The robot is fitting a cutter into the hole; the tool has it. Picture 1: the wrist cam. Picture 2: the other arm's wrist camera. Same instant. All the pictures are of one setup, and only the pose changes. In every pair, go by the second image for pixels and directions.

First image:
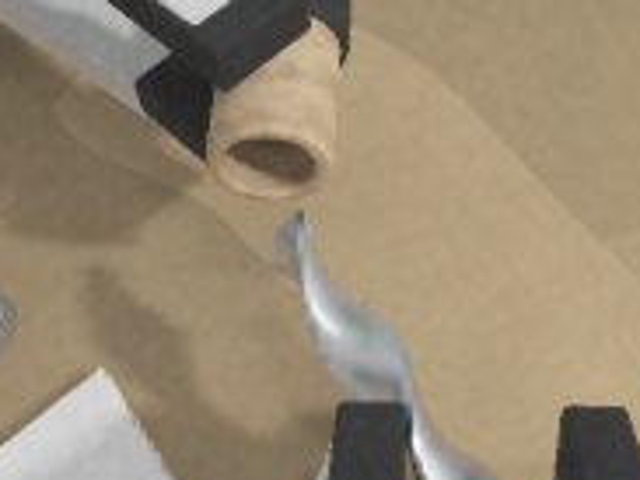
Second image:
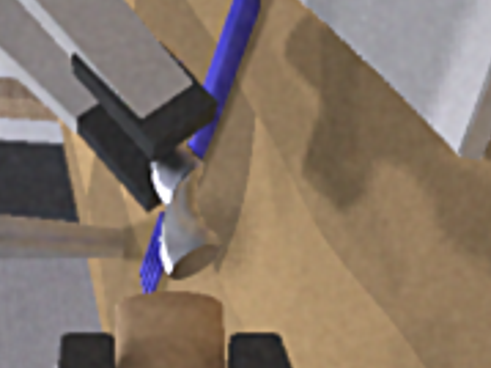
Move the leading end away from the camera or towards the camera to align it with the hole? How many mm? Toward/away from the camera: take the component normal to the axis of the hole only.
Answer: 3 mm towards
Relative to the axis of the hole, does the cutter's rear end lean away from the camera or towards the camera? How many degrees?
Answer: 34 deg away
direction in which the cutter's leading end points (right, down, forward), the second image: [0.01, 0.69, -0.73]
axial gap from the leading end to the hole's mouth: 9 mm

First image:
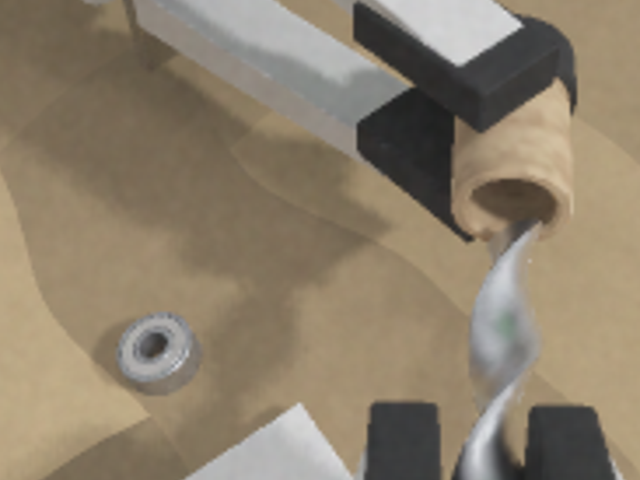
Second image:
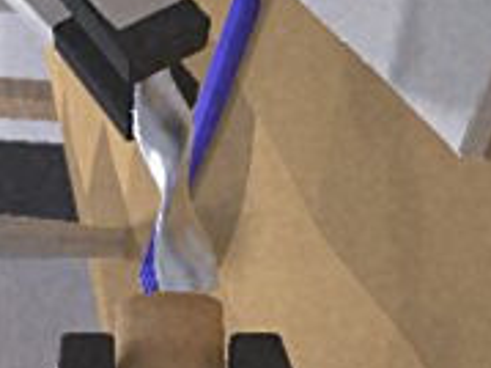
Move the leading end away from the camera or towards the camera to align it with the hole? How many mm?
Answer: 1 mm towards
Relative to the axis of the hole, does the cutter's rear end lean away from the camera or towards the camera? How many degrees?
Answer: 4 deg towards
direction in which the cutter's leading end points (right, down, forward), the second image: [0.12, 0.98, -0.16]
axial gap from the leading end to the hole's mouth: 2 mm

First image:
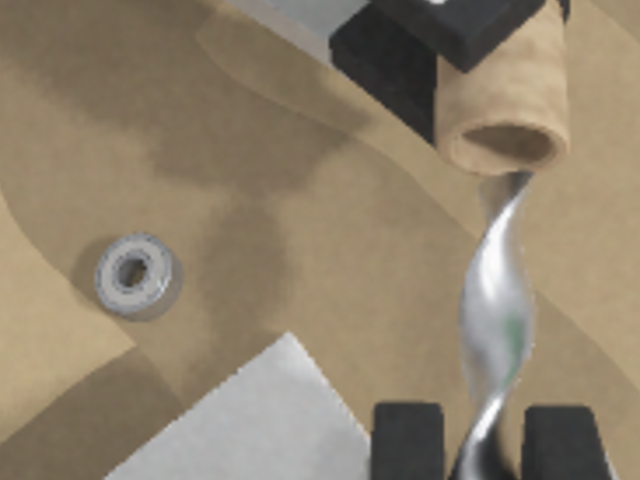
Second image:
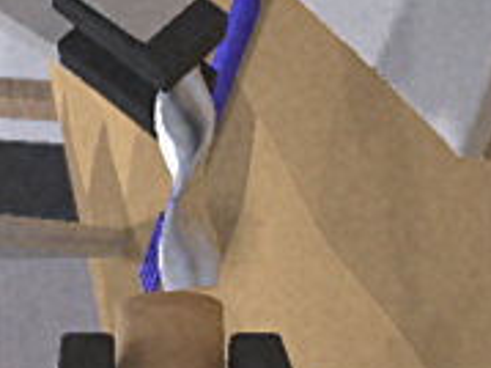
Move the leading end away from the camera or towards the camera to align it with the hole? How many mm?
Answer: 1 mm towards
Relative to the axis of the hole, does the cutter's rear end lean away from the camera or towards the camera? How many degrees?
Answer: 4 deg towards
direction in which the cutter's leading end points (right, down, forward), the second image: [0.00, 0.99, -0.15]
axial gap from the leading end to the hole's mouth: 3 mm

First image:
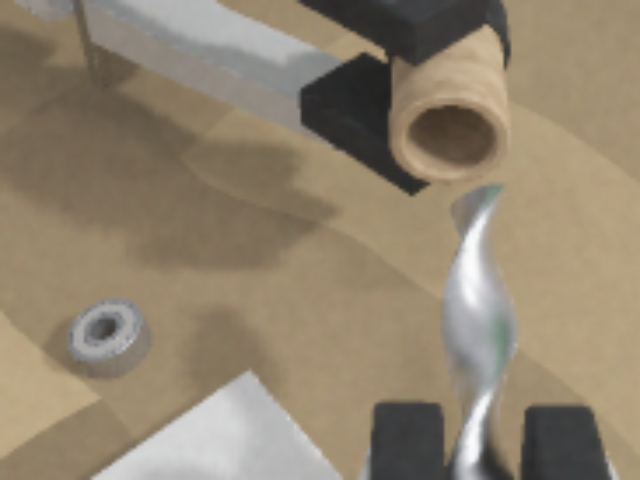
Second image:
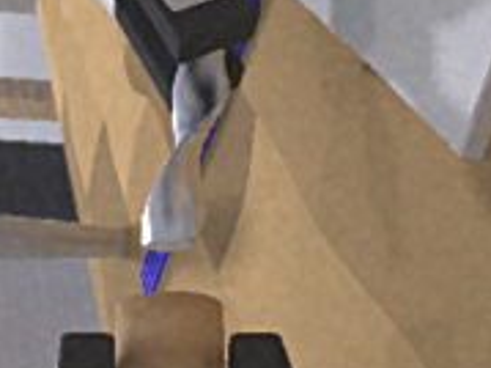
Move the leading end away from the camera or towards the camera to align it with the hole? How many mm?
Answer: 4 mm towards
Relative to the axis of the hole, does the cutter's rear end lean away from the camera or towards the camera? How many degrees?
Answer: 1 deg away
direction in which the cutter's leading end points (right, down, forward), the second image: [-0.22, 0.95, -0.22]
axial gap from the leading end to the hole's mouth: 13 mm

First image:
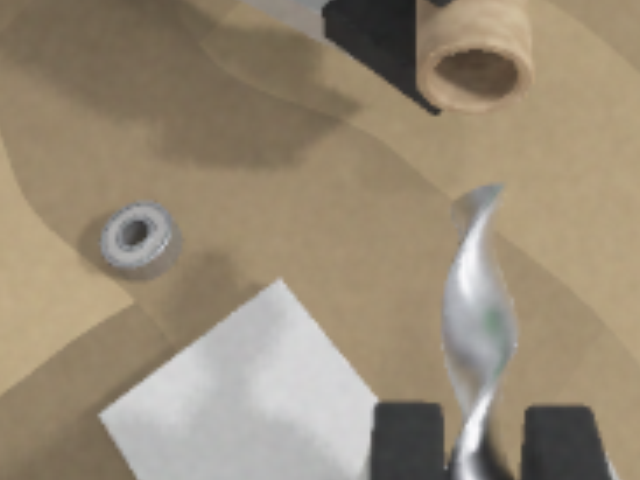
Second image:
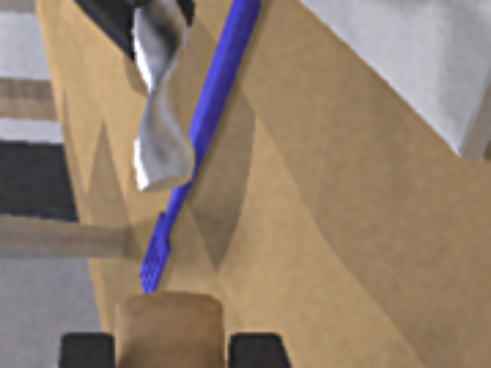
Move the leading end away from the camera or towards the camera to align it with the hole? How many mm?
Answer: 0 mm
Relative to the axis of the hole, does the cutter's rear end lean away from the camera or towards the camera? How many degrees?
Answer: 0 deg
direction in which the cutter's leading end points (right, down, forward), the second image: [0.00, 0.97, -0.22]
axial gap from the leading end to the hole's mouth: 25 mm

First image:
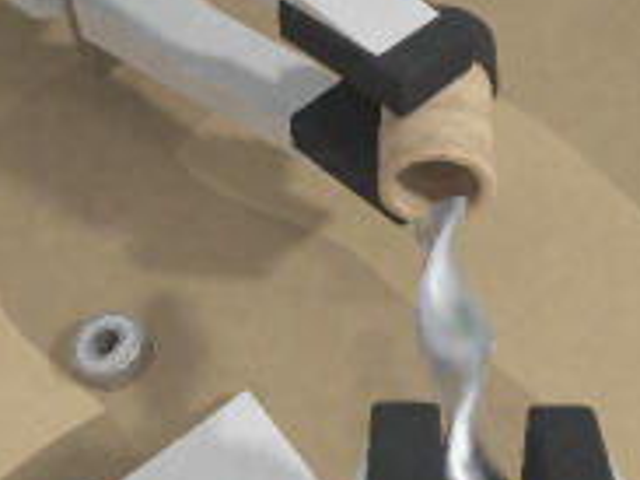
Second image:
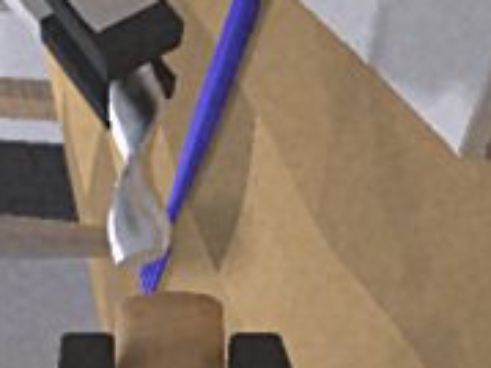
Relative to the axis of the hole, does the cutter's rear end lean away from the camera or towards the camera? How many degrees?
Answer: 6 deg away
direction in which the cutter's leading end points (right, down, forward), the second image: [0.00, 0.95, -0.33]
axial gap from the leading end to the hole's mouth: 9 mm
